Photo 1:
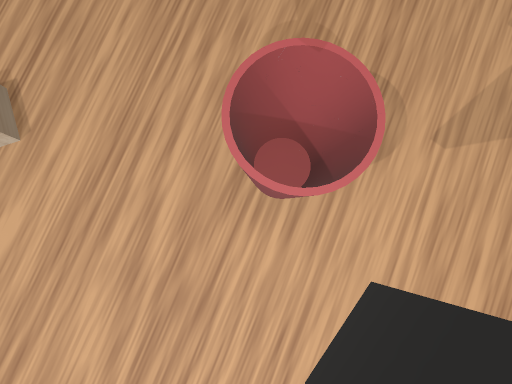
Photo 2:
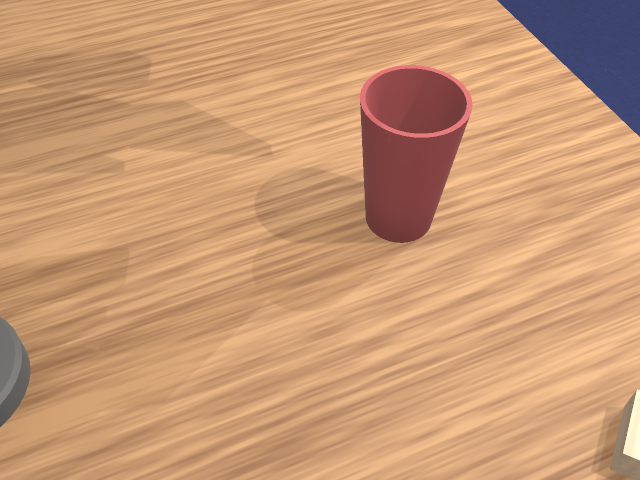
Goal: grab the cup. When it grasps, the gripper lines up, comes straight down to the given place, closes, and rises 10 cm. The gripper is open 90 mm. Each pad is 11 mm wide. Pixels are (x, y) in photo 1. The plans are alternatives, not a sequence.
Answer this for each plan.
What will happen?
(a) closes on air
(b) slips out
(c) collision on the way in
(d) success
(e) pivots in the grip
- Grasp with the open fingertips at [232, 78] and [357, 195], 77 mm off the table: d
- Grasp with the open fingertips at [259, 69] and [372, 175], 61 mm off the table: d
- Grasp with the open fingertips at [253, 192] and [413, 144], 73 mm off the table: c
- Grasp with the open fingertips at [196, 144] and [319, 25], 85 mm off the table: b
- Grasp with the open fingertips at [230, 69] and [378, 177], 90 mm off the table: d
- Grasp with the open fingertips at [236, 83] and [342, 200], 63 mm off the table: d
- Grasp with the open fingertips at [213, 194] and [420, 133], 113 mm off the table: a
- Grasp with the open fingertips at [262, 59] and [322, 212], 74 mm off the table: d
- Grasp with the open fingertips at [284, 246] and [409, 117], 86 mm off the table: b
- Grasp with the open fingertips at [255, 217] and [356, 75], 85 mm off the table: d
